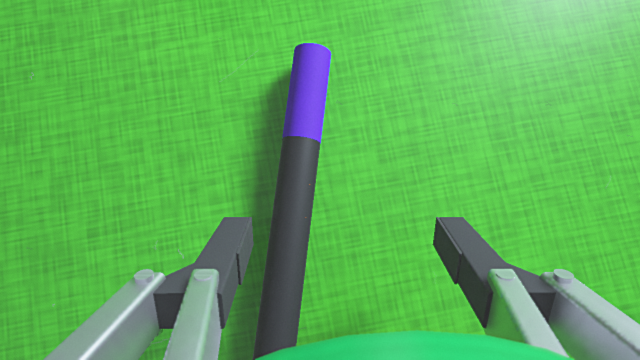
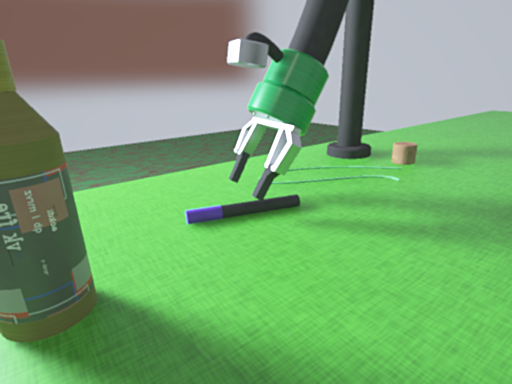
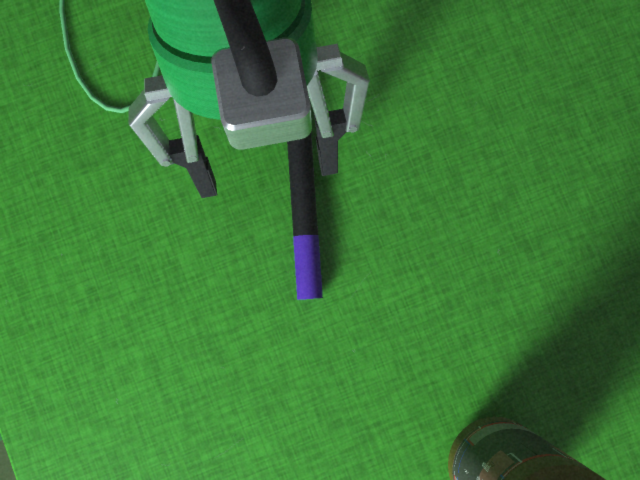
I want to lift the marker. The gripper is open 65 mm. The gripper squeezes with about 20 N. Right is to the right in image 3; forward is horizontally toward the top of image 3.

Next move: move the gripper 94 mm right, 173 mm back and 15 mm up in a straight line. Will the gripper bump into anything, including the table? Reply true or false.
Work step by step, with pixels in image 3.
Path of the gripper's tip: (268, 178) to (427, 472)
Height above the table: 26 mm to 41 mm
After 180 mm, a finger hits the bottle at (486, 438).
Answer: true
